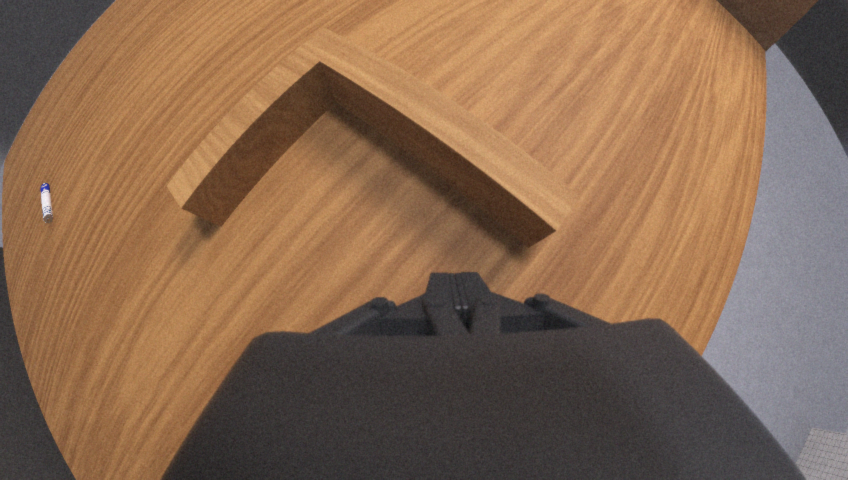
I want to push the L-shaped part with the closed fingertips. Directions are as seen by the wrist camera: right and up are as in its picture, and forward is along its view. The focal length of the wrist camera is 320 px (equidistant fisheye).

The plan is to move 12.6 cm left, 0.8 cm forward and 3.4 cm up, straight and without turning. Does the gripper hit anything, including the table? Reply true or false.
true

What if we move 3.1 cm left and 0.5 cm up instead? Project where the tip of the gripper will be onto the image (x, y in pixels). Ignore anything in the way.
(366, 288)

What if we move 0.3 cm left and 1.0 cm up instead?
(444, 273)

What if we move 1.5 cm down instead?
(452, 343)

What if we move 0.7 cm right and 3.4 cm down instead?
(470, 389)

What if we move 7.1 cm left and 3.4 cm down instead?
(272, 377)

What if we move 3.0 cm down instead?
(451, 379)
